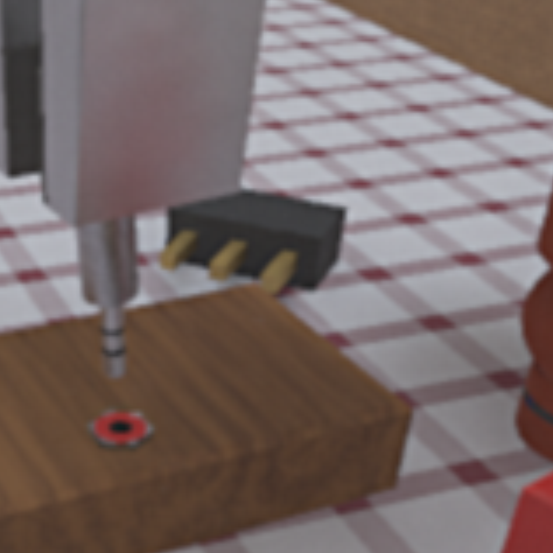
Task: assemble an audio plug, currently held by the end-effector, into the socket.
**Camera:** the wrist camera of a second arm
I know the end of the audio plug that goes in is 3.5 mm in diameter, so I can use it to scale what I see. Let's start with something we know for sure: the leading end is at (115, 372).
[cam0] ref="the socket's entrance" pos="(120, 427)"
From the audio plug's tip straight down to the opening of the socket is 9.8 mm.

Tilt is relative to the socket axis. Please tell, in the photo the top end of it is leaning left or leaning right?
left
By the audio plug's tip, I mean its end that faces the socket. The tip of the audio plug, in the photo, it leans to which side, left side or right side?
right
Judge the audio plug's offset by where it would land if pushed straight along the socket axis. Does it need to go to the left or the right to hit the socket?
right
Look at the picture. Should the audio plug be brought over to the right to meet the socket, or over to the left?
right
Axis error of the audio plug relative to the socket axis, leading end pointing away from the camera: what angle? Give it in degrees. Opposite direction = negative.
7
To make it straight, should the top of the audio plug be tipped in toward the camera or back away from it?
It should be tipped 7 degrees back away from the camera.
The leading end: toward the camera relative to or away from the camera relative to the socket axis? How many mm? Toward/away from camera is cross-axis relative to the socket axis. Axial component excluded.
0.4 mm toward
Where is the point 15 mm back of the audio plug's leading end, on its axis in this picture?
(109, 284)
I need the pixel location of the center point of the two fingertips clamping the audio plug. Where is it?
(108, 174)
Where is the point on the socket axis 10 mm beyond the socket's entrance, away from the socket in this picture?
(122, 370)
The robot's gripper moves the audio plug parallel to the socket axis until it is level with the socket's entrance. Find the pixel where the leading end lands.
(114, 428)
